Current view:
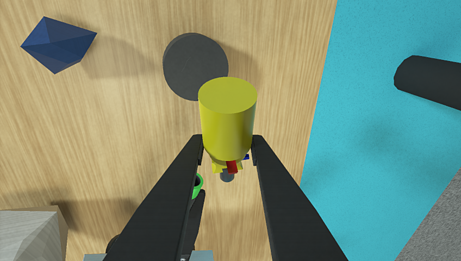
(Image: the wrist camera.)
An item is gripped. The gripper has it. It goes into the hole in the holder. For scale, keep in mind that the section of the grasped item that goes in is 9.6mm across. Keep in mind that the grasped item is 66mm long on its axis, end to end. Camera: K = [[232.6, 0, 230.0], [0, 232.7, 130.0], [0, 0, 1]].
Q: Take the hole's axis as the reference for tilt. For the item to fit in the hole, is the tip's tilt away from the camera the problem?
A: Yes

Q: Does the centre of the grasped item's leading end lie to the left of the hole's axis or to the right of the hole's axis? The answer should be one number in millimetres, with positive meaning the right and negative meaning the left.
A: 18.4

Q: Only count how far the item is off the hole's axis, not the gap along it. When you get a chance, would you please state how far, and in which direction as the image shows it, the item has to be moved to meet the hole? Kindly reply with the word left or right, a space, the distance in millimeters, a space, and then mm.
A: left 18.4 mm

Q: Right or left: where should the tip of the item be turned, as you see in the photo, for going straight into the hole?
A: left

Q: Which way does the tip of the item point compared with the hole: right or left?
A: Right
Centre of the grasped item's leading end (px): [227, 176]
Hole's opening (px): [192, 179]
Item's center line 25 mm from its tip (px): [227, 151]
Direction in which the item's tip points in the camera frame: [-0.01, 0.69, 0.73]
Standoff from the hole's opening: 13.4 mm
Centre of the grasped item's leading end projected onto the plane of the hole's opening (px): [219, 188]
